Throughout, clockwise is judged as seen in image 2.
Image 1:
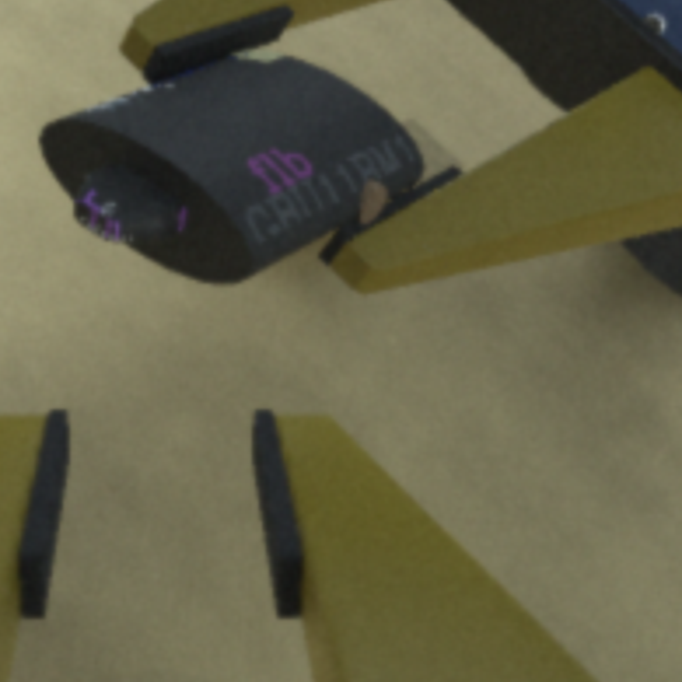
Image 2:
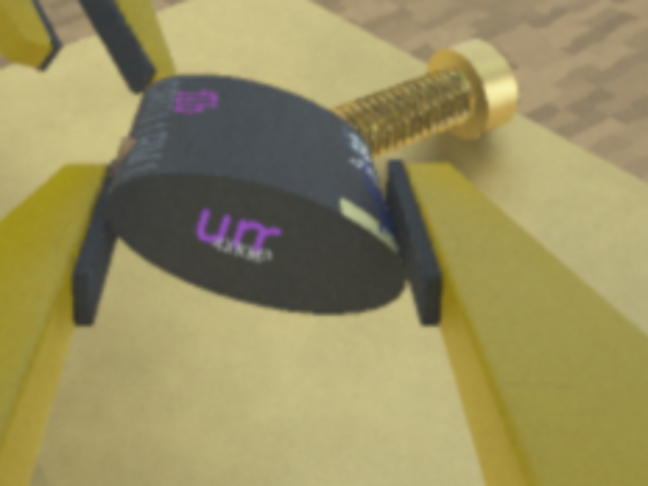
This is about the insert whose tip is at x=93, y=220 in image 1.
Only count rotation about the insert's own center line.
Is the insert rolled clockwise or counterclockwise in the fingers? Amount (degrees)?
clockwise, 17 degrees
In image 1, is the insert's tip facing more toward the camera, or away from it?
toward
